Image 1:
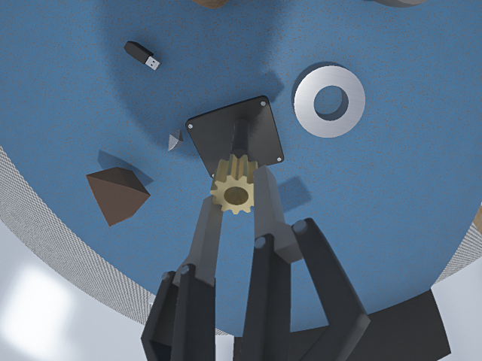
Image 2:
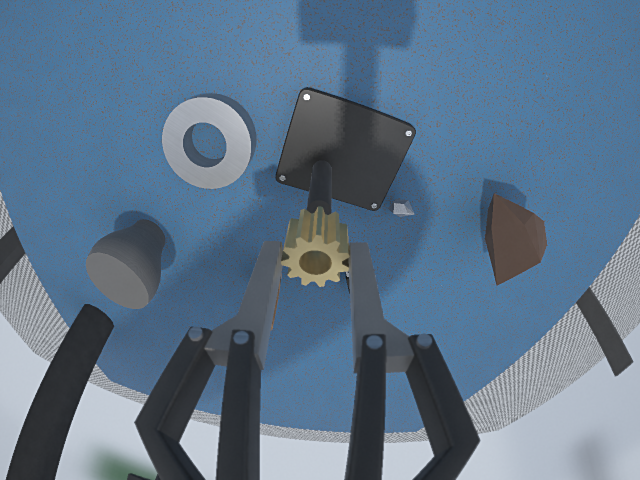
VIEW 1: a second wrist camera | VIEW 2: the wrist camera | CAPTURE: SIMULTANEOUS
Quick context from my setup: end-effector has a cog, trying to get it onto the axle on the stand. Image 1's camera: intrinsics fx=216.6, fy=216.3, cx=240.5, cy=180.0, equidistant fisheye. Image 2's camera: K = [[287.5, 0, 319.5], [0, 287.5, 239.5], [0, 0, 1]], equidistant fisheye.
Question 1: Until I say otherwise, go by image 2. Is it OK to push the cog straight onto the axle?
Yes. It's lined up and straight, so push it straight on.

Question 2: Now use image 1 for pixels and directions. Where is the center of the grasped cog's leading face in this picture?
(237, 173)

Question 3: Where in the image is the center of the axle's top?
(239, 157)

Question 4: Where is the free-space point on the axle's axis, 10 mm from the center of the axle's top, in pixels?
(238, 165)

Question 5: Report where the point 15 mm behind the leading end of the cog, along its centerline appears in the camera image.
(236, 189)

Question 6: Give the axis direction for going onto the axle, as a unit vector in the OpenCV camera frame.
[0.04, -0.61, 0.79]

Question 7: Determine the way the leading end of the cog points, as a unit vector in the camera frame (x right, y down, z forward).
[0.04, -0.61, 0.79]

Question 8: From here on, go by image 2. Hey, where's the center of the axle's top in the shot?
(318, 211)

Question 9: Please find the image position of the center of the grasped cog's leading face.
(317, 232)

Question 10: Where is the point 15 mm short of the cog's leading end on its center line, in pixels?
(316, 253)

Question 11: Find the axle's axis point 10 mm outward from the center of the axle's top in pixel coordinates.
(318, 221)

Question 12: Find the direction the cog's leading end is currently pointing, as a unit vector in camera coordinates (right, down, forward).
[0.04, -0.61, 0.79]

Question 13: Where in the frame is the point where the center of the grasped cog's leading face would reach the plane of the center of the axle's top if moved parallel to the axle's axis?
(319, 210)

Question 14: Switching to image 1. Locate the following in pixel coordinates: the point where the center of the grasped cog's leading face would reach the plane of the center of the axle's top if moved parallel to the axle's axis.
(239, 157)
